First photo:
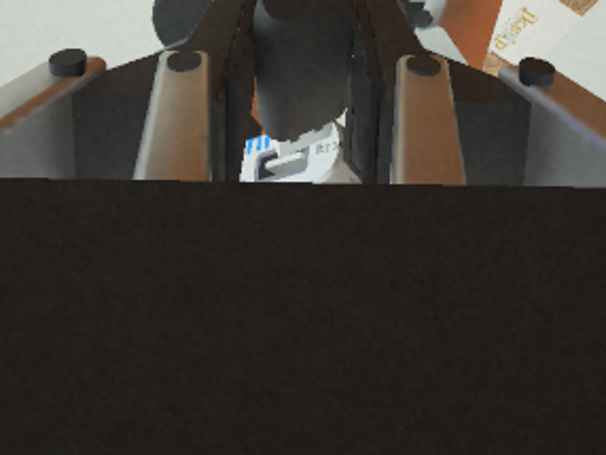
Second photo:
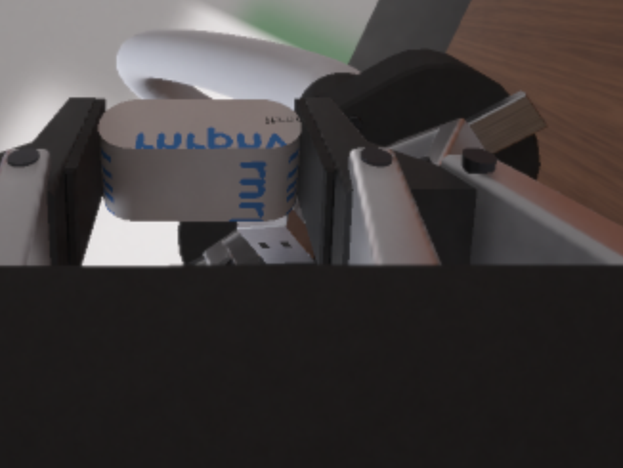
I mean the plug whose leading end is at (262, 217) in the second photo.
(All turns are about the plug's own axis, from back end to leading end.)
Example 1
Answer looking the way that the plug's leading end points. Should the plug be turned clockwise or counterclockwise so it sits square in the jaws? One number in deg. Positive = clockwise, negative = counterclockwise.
25
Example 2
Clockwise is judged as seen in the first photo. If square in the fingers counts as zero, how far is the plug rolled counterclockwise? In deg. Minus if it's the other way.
25
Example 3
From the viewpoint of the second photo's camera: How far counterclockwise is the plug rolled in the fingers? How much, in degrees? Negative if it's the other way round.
-25
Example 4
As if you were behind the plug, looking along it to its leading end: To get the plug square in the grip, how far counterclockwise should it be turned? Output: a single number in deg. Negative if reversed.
-25
